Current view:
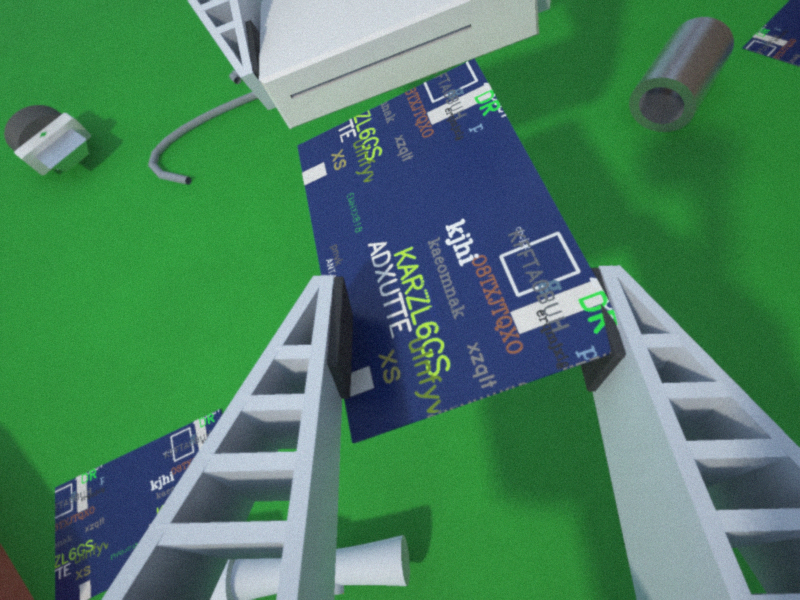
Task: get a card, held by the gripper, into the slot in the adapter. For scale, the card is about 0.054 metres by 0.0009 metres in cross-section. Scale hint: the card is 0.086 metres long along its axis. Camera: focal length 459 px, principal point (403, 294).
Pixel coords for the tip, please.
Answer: (382, 104)
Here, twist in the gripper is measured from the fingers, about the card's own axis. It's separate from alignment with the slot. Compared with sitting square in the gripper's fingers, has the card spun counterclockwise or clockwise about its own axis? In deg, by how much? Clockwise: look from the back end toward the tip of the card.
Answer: Counterclockwise, 18.3°
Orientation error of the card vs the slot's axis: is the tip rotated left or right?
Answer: Left
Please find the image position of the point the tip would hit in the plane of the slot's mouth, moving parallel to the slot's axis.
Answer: (377, 79)
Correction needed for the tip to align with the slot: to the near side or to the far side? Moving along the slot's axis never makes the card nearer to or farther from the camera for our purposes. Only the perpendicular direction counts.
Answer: Near side
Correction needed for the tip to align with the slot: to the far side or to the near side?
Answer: Near side
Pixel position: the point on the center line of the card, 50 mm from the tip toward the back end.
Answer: (431, 244)
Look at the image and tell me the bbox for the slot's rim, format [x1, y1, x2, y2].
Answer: [292, 25, 468, 98]
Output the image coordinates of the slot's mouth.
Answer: (378, 63)
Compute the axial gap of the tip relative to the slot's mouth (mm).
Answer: 12 mm
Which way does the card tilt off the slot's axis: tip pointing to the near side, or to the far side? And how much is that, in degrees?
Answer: Near side, 3.3°
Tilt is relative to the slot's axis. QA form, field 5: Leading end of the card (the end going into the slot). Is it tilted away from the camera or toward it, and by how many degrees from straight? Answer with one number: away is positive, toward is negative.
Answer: -3.3°
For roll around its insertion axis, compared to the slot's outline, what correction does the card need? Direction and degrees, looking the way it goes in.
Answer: Clockwise 3.8°
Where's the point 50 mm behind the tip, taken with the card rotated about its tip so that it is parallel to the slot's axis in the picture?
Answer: (414, 241)
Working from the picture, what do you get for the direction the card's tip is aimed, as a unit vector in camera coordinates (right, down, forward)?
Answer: [-0.24, -0.83, 0.50]
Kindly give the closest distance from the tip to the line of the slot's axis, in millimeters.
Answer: 5 mm
